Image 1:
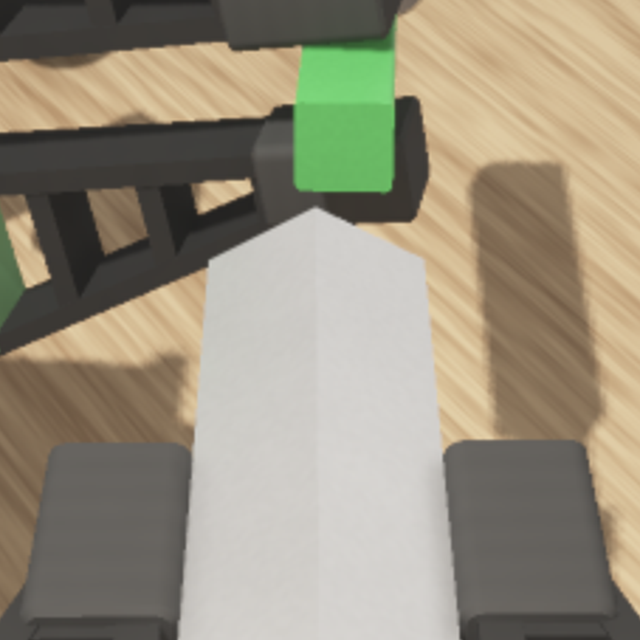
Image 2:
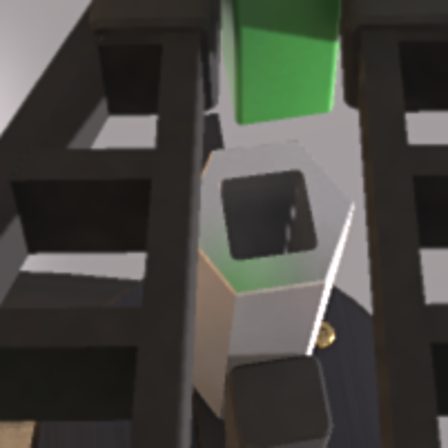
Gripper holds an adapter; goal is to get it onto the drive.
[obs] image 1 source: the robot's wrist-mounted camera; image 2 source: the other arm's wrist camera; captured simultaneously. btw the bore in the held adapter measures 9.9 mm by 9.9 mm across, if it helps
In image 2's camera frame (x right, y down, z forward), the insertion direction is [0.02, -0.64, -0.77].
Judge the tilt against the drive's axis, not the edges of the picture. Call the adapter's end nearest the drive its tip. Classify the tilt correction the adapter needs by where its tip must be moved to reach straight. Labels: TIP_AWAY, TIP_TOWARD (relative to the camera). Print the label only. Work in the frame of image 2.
TIP_AWAY
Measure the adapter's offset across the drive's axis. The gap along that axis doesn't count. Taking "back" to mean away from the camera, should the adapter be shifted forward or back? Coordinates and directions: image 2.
back
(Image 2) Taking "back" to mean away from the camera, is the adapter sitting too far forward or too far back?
too far forward
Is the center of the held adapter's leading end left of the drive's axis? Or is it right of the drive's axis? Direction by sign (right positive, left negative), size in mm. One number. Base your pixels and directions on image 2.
-0.5
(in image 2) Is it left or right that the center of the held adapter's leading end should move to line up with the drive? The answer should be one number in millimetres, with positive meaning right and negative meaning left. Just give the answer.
0.5
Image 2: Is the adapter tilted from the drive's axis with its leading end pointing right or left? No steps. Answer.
right
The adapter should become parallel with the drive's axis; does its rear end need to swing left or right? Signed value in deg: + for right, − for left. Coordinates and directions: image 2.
3
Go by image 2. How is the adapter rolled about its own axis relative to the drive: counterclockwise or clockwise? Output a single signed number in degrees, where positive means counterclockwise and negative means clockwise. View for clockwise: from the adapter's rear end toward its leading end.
0
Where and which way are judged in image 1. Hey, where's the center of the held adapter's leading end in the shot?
(316, 308)
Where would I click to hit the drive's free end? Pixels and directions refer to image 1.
(343, 148)
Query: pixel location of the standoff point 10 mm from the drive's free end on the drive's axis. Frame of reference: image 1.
(339, 200)
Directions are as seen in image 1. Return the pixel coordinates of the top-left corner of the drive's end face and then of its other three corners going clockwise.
(293, 102), (394, 103), (392, 192), (295, 190)
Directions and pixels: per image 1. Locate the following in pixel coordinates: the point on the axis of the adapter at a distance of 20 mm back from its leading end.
(317, 467)
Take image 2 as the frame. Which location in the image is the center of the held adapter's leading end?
(268, 214)
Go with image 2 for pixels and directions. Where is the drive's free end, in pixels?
(276, 77)
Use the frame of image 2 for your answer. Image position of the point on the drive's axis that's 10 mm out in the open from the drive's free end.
(274, 128)
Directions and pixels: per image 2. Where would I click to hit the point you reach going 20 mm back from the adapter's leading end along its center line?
(257, 279)
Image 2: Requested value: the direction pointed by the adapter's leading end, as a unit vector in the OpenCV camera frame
[0.07, -0.60, -0.79]
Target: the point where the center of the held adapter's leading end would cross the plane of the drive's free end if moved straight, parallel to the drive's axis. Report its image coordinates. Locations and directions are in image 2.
(271, 89)
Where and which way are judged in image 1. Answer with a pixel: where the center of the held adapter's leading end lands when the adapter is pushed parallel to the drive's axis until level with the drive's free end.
(330, 154)
